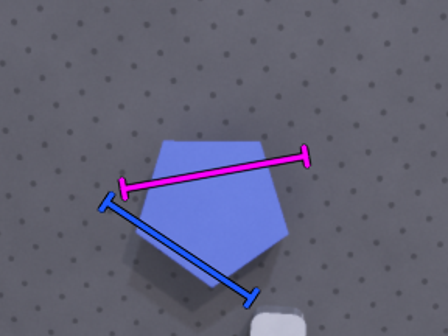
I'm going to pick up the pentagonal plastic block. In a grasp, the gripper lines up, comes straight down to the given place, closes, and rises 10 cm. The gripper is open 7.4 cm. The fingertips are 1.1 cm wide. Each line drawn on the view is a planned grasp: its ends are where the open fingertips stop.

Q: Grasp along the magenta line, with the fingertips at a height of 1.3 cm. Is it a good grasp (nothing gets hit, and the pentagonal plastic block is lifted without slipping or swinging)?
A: Yes
